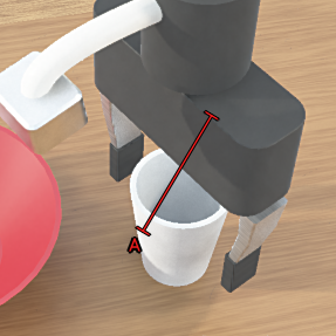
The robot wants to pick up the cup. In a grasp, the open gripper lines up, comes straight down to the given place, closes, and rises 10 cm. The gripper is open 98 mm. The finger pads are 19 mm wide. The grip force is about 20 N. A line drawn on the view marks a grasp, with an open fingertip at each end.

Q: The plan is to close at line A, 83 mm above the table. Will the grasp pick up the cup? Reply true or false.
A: false
